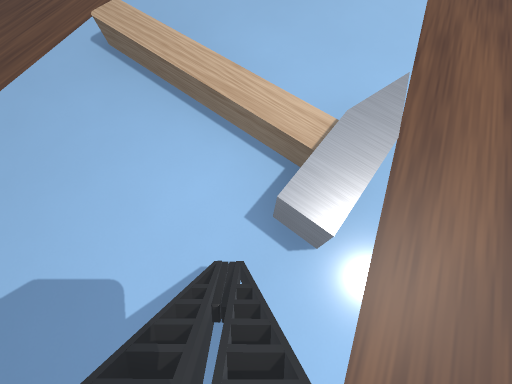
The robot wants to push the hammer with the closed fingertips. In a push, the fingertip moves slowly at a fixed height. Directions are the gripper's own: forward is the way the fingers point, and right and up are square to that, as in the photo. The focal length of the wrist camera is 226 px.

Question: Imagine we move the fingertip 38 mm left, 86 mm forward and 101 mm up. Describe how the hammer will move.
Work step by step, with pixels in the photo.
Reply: The push goes from (229, 268) to (178, 41).
In the photo, it goes mostly up.
The center of mass is at (325, 150).
The push's line passes left of the center of mass.
Pushing up, left of the center of mass, turns it clockwise.
Answer: It slides, and turns clockwise by about 10° (seen from above).

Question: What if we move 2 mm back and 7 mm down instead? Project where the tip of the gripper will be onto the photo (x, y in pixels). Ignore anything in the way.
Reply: (229, 288)

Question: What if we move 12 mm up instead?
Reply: (228, 240)
